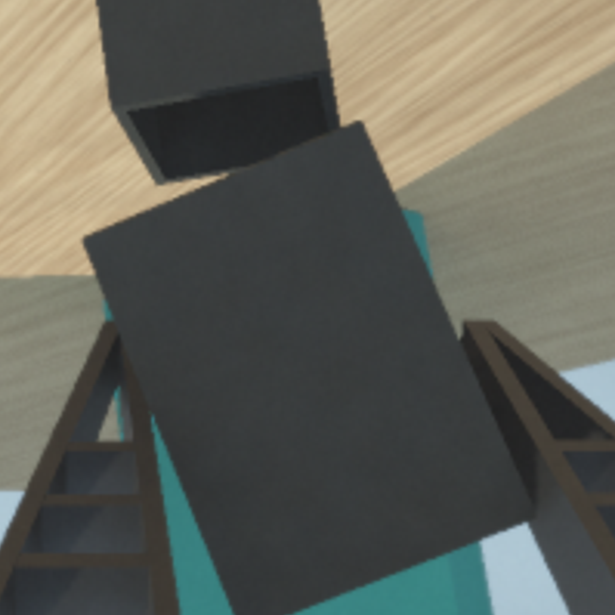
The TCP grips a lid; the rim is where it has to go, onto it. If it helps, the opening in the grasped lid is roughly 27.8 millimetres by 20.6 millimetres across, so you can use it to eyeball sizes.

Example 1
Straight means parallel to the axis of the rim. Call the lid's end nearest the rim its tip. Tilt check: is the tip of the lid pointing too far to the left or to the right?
left

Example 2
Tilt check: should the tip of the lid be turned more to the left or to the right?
right

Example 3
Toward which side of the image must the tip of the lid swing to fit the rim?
Right

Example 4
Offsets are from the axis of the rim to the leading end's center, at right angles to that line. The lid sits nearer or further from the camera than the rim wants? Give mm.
Nearer, 2.7 mm.

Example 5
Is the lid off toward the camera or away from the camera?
toward the camera

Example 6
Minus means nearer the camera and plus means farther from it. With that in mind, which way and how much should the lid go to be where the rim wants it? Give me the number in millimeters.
+2.7 mm

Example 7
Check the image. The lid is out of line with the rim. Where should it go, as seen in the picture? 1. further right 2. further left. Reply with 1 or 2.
1

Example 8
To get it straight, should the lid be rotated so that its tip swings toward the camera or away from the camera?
Away from the camera

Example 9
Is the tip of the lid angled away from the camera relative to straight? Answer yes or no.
no

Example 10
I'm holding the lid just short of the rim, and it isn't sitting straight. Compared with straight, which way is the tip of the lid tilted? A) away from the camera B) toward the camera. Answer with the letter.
B
